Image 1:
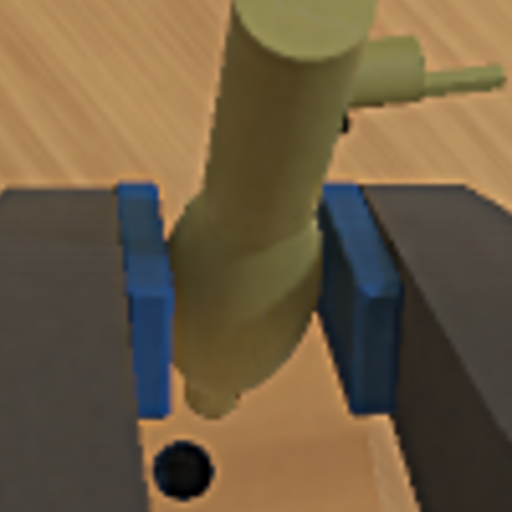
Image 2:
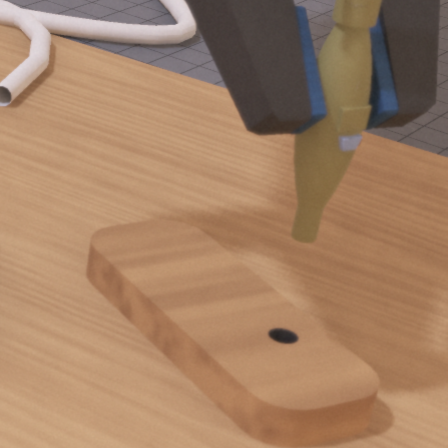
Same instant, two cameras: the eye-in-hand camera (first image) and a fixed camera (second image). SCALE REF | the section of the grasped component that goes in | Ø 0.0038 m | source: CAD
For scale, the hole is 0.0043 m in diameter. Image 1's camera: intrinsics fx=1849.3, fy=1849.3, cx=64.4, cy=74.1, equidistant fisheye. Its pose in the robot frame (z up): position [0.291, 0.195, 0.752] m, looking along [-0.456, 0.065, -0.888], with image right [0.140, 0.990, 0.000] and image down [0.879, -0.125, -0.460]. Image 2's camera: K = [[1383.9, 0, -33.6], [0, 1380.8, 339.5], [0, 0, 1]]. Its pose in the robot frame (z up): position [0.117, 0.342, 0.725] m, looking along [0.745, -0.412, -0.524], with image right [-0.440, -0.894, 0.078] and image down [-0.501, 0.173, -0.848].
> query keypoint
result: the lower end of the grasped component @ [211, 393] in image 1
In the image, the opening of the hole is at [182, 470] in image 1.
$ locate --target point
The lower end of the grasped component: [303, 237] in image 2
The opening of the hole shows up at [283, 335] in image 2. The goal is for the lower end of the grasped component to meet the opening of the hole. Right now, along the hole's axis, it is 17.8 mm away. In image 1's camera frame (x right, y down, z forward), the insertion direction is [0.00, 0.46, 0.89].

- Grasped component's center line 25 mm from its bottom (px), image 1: [245, 254]
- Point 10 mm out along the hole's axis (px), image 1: [191, 433]
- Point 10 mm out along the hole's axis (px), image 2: [296, 280]
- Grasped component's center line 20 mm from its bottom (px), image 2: [332, 112]
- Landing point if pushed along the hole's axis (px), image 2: [280, 338]
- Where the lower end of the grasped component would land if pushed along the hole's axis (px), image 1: [194, 463]

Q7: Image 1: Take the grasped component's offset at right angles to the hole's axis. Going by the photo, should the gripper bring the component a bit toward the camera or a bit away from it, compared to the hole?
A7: A bit toward the camera, 0.8 mm.

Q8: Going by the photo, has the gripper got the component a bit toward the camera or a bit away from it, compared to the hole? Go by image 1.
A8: A bit away from the camera, 0.8 mm.

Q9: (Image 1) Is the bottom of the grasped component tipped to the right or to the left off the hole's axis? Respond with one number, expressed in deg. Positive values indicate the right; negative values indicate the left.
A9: 0

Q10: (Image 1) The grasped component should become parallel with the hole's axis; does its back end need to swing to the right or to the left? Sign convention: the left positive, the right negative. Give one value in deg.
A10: 0

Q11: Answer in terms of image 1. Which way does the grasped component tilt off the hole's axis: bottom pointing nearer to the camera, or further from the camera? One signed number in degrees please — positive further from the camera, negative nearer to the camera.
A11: 0
